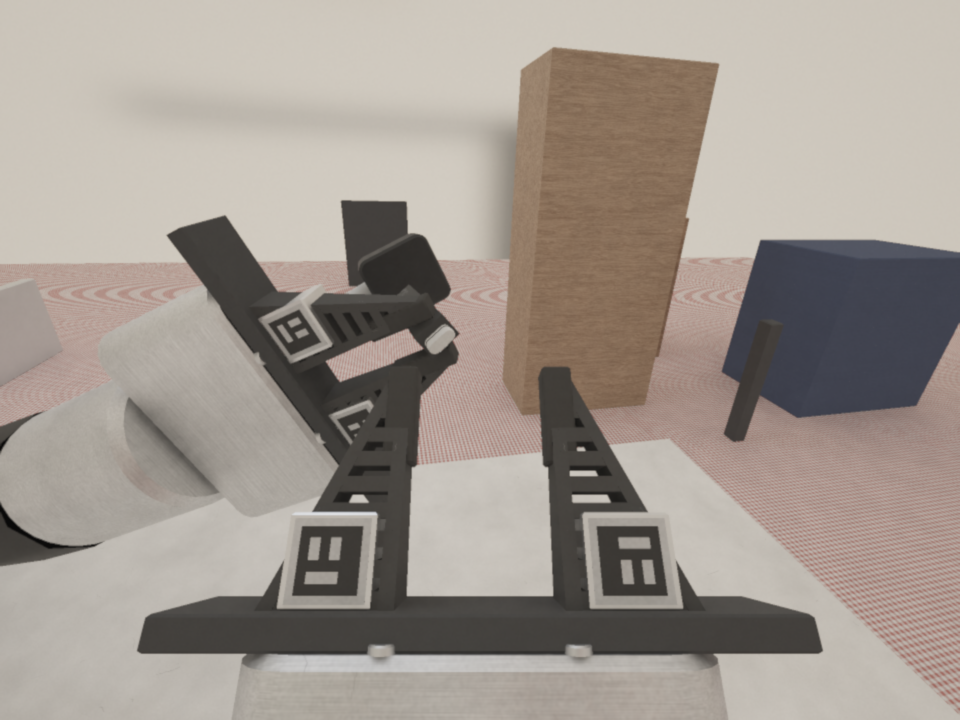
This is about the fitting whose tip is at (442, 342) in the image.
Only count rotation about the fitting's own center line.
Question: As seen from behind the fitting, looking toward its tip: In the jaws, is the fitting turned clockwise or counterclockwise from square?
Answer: Clockwise
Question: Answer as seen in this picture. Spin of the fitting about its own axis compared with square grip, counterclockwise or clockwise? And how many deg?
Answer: Counterclockwise, 14°
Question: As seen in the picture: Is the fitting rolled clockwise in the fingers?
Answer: No
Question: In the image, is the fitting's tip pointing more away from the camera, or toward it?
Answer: Toward
